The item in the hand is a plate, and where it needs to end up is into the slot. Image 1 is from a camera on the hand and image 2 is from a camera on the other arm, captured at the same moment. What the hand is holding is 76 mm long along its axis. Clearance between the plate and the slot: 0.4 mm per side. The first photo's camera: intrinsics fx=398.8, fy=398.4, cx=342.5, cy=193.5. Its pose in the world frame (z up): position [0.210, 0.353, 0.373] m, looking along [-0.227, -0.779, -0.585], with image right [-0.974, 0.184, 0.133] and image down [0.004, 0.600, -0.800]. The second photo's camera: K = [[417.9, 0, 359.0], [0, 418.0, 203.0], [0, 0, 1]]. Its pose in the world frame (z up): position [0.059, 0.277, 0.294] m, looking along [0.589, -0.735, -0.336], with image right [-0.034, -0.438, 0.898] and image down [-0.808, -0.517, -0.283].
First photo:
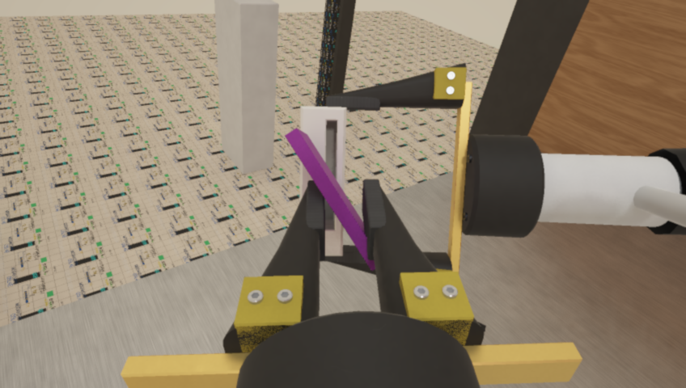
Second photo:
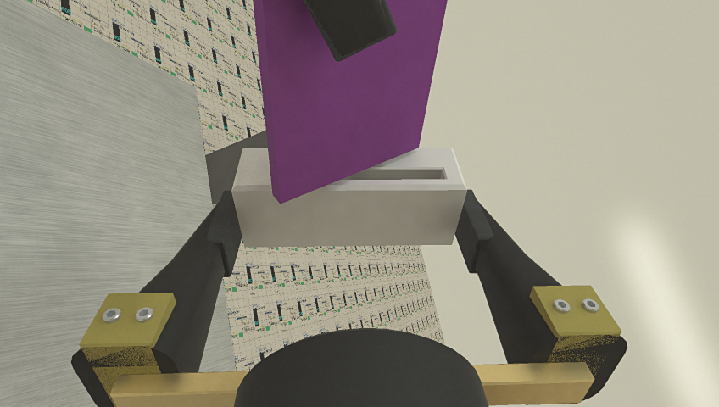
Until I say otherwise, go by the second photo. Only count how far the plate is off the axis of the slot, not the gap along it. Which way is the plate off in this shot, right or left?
It's off to the left.
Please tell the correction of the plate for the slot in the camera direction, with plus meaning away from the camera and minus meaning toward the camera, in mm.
+1.8 mm
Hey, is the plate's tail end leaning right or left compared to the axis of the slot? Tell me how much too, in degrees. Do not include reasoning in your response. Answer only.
1.7° right
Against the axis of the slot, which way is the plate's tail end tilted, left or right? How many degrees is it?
1.7° right
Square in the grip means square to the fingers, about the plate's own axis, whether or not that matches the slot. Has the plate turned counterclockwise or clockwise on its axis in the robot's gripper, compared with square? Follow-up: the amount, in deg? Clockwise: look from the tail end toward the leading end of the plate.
31.4° counterclockwise
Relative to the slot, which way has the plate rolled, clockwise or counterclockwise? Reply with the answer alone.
Counterclockwise
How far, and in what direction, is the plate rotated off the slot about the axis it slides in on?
33.7 degrees counterclockwise
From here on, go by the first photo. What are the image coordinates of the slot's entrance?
[330, 176]
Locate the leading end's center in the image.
[333, 183]
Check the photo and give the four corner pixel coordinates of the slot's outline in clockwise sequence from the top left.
[326, 120], [337, 120], [334, 230], [324, 229]
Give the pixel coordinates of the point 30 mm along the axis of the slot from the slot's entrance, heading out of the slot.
[331, 182]
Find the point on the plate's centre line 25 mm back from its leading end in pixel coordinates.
[333, 188]
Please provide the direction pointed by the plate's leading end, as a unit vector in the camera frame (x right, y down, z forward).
[-0.03, -0.12, 0.99]
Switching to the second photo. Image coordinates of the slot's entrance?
[361, 173]
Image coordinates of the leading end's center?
[351, 169]
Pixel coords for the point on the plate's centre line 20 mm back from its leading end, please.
[354, 124]
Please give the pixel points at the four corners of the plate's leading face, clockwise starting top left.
[272, 195], [409, 141], [418, 148], [280, 204]
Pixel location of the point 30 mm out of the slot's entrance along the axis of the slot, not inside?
[365, 104]
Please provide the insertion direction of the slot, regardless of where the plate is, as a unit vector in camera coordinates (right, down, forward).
[-0.03, 0.73, 0.69]
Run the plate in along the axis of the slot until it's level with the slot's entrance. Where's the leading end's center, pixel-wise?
[351, 175]
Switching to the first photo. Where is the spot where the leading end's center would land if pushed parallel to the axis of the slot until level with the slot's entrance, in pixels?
[333, 183]
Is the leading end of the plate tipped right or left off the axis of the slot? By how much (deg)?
0.7° right
